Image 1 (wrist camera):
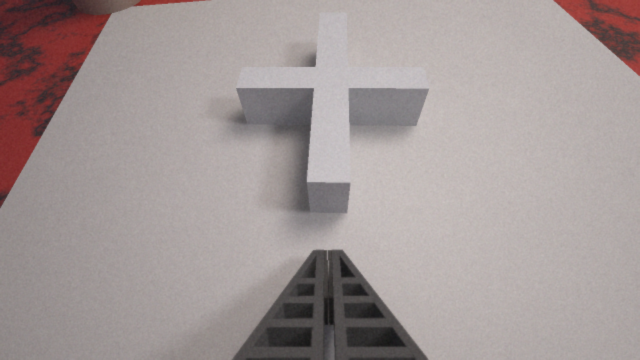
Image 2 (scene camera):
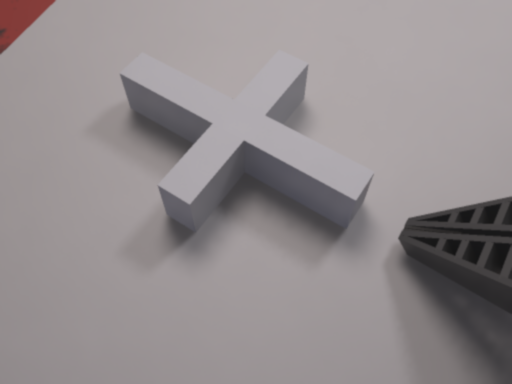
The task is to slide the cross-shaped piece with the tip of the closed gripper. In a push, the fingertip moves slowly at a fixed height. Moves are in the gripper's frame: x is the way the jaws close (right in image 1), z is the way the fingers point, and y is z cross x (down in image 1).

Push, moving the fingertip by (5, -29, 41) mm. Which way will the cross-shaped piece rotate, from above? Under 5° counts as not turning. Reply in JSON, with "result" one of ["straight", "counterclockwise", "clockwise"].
{"result": "straight"}
